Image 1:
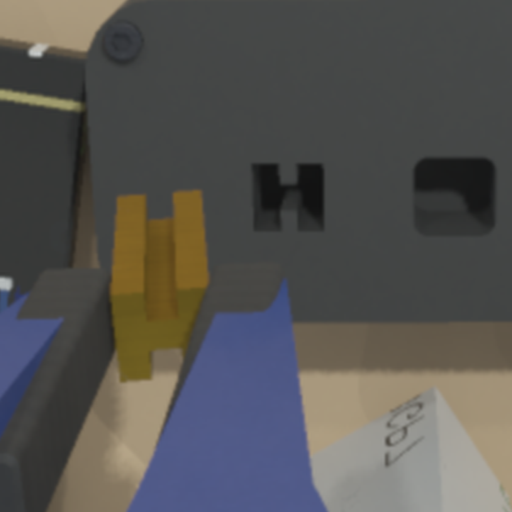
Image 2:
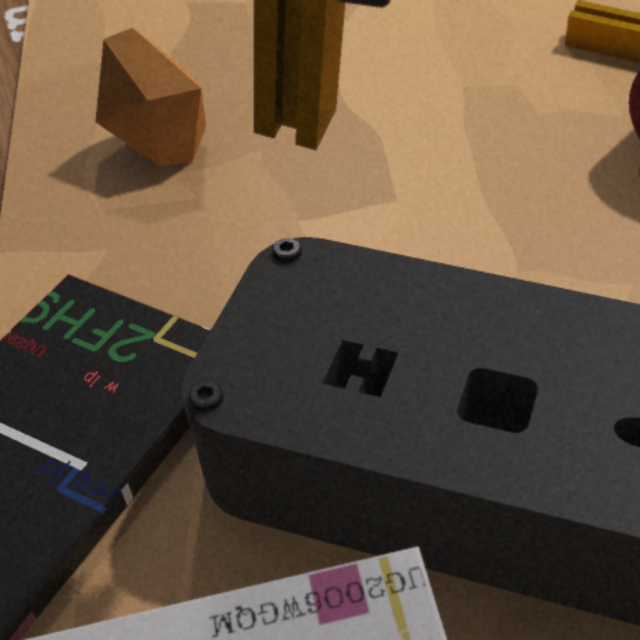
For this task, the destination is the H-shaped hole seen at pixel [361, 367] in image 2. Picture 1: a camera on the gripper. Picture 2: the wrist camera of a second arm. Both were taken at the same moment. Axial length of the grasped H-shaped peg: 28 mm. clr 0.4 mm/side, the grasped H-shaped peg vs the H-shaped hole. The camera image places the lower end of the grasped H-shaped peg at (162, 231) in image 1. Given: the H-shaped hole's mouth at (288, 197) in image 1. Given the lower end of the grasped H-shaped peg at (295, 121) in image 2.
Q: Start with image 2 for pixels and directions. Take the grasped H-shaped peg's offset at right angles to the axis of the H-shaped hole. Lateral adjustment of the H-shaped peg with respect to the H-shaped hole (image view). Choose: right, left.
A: Right
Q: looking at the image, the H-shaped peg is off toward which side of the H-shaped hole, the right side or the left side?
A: the left side
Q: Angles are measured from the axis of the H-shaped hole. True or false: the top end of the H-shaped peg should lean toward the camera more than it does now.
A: False
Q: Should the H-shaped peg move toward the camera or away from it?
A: toward
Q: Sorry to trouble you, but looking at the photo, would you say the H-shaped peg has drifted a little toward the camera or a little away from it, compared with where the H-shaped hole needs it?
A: away
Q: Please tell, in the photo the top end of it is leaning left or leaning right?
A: right
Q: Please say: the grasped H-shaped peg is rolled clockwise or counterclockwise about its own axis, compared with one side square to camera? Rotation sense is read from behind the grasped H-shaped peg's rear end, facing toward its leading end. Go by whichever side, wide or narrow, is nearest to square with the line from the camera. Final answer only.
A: clockwise
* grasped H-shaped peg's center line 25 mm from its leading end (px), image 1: (164, 323)
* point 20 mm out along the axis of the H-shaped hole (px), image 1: (277, 243)
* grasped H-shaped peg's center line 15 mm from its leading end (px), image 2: (299, 32)
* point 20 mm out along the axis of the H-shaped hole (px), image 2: (356, 281)
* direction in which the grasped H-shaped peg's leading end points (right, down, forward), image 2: [-0.13, 0.60, 0.79]
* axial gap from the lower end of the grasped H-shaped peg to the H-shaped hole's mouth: 41 mm
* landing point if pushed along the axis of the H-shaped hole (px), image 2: (315, 317)
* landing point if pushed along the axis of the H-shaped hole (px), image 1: (206, 139)
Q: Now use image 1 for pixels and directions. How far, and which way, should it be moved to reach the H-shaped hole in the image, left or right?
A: 13 mm right
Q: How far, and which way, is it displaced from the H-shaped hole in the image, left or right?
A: 13 mm left
